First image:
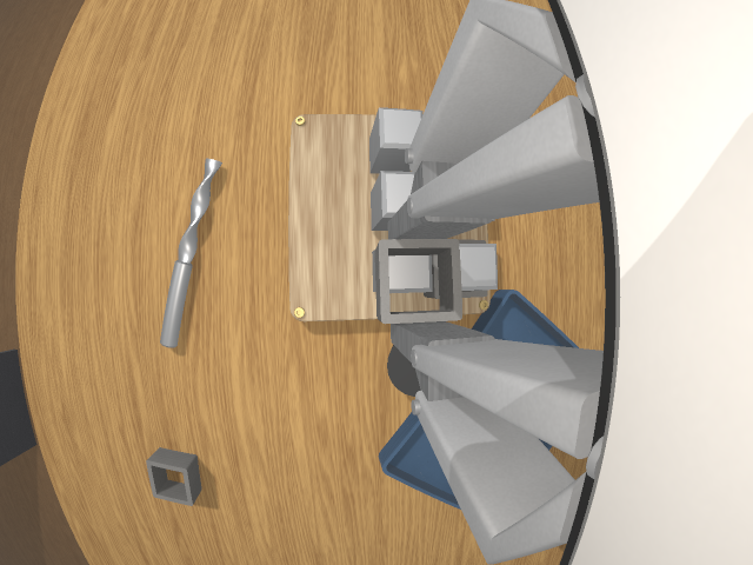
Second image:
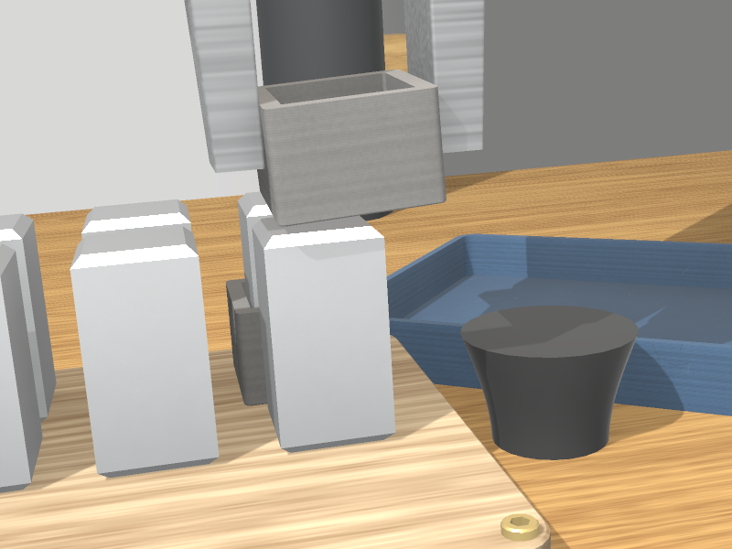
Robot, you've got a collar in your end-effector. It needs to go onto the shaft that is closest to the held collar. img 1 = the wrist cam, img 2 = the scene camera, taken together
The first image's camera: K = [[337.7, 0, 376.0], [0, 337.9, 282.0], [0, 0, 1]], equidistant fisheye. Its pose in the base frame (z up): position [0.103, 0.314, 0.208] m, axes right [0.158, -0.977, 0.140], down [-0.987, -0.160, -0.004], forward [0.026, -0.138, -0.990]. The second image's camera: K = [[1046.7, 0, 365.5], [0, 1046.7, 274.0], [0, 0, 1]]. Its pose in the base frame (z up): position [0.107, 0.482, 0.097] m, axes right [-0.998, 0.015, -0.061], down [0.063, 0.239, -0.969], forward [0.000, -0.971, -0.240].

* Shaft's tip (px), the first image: [409, 267]
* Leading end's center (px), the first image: [411, 283]
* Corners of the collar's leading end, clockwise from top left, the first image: [374, 248], [444, 247], [447, 317], [376, 320]
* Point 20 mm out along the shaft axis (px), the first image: [421, 265]
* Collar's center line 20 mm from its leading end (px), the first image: [420, 280]
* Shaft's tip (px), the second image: [314, 222]
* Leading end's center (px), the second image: [348, 196]
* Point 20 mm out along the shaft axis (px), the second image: [306, 119]
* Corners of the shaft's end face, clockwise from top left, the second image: [261, 218], [352, 209], [371, 225], [272, 235]
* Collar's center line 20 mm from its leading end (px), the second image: [337, 94]
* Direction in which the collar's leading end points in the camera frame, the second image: [0.10, 0.95, 0.31]
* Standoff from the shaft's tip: 4.5 mm
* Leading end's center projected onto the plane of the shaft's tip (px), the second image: [349, 218]
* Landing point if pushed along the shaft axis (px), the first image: [409, 283]
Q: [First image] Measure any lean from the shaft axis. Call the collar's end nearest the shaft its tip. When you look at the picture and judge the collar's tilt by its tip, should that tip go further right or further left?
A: The tip should go further left.
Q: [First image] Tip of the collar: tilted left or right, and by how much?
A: Right by 4°
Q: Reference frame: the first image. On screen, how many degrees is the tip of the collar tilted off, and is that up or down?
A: 3°, down
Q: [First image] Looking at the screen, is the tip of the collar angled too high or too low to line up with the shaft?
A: Too low
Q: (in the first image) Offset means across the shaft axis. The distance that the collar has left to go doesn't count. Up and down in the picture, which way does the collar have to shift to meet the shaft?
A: Up
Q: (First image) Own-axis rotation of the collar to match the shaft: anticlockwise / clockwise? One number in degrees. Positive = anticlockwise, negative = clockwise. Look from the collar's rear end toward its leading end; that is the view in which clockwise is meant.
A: 0
